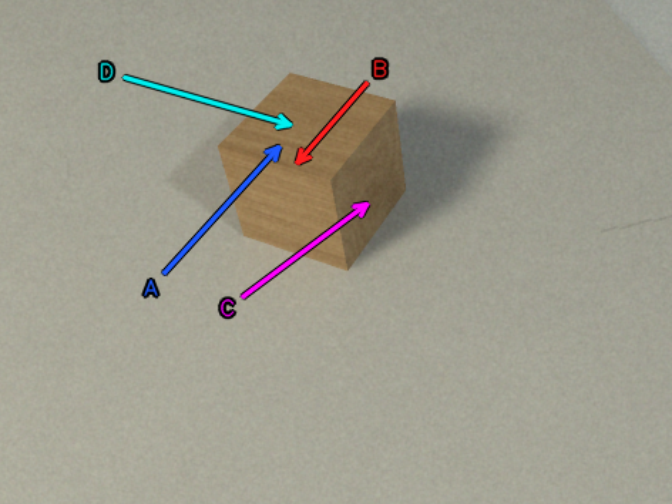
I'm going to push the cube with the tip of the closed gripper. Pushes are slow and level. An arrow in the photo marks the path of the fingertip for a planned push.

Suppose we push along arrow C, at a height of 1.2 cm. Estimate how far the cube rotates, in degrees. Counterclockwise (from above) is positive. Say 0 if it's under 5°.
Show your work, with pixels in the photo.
The push goes from (243, 296) to (366, 204).
In the photo, it goes mostly right.
The center of mass is at (318, 169). Projected to the push's height, it's at (319, 175).
The push's line passes below the center of mass.
Pushing right, below the center of mass, turns it counterclockwise.
Answer: 29
